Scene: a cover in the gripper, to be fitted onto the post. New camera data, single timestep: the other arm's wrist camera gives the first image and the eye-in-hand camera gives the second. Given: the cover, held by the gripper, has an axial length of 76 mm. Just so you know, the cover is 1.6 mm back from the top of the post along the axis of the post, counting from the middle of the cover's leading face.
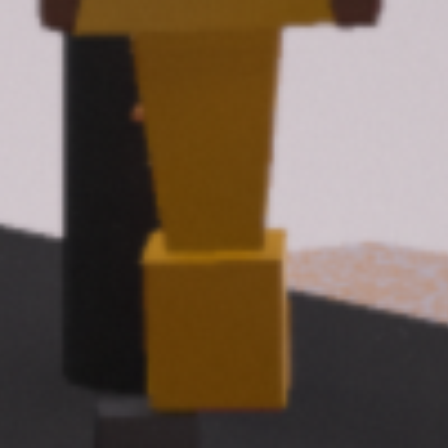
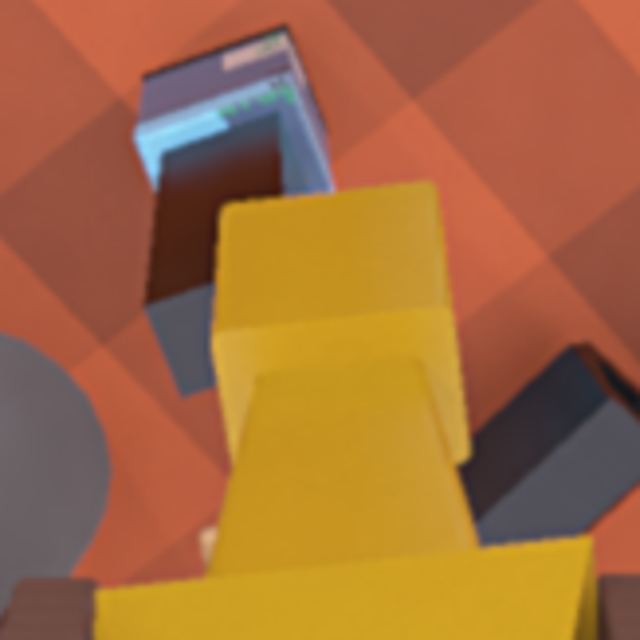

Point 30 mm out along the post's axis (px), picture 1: (149, 205)
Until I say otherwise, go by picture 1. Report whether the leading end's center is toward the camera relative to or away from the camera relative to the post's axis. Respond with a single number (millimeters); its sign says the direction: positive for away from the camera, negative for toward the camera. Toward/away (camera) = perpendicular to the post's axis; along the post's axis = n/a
+4.7
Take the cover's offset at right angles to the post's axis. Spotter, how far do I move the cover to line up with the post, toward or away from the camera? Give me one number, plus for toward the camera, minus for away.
+4.7 mm
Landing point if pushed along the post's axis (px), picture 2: (337, 258)
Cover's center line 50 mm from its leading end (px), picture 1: (208, 57)
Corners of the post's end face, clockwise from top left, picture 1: (95, 400), (190, 399), (199, 415), (100, 416)
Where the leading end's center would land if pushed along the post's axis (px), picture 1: (220, 401)
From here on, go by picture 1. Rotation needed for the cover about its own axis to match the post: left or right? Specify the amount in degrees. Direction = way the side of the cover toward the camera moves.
Right, 12 degrees
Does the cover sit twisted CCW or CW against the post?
It sits twisted 12° CW.
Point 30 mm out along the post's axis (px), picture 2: (233, 472)
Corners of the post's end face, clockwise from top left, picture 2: (143, 307), (288, 257), (324, 349), (181, 399)
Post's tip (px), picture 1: (146, 407)
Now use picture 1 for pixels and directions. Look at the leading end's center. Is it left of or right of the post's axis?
Right
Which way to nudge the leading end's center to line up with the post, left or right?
Left
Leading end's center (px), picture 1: (220, 391)
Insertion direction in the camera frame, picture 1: [-0.01, 0.97, 0.24]
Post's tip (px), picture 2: (234, 328)
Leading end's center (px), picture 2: (338, 264)
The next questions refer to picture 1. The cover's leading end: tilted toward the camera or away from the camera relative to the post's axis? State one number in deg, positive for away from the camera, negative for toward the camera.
+8
